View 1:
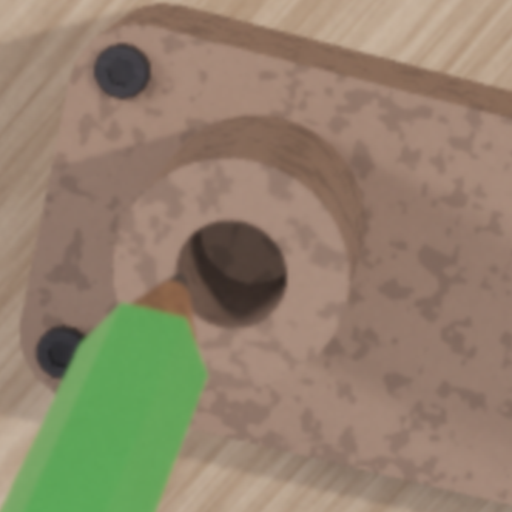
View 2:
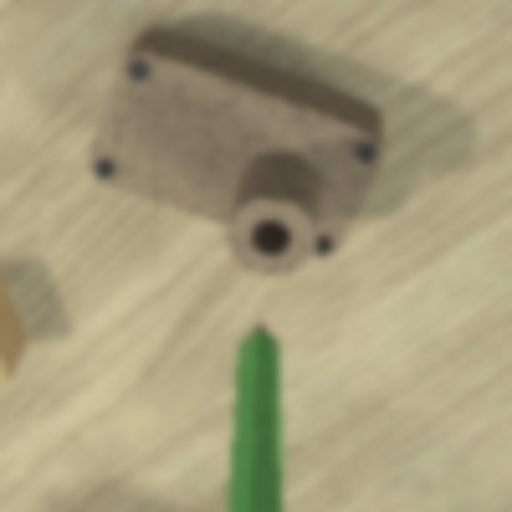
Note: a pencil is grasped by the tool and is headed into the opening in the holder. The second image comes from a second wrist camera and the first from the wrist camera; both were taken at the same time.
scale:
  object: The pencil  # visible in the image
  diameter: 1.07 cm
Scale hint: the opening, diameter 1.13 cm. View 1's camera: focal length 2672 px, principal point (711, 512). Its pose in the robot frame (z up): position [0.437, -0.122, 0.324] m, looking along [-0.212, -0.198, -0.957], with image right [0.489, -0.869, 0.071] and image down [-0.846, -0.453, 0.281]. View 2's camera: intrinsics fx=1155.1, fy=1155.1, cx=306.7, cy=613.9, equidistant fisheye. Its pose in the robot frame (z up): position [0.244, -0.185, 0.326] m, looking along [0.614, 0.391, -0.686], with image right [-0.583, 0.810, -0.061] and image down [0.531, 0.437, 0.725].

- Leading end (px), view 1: (179, 278)
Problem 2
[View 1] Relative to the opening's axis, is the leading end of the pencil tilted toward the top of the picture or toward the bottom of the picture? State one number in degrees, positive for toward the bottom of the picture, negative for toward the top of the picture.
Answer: -12
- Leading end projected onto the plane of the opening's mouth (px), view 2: (272, 259)
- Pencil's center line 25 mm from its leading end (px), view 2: (259, 364)
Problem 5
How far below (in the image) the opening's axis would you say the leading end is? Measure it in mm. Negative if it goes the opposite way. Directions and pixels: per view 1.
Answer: -6.3
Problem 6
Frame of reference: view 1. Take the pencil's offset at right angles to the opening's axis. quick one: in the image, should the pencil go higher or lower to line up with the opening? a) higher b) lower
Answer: b
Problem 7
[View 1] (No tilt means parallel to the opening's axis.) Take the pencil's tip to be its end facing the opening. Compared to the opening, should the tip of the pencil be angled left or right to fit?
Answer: Left.
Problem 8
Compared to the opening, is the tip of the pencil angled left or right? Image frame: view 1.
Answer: Right.
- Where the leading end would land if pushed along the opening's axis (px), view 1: (218, 213)
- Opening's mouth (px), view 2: (270, 238)
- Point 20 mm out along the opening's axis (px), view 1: (210, 316)
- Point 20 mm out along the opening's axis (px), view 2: (263, 275)
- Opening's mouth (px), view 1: (231, 274)
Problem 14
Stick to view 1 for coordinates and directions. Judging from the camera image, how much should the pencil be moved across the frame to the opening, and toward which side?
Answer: 0.9 mm toward the right
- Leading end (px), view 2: (260, 324)
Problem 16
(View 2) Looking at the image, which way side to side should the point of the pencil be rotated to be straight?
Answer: Right
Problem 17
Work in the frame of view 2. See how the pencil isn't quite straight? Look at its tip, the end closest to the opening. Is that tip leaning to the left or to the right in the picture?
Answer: Left
